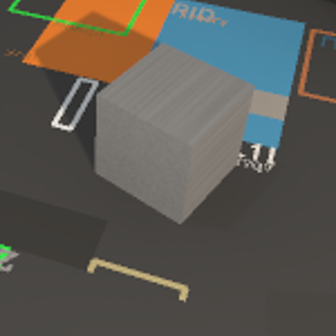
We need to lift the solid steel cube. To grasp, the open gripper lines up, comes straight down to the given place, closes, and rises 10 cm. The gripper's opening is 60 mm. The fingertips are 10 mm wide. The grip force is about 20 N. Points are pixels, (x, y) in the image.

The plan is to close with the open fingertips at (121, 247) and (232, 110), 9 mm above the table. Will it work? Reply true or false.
true
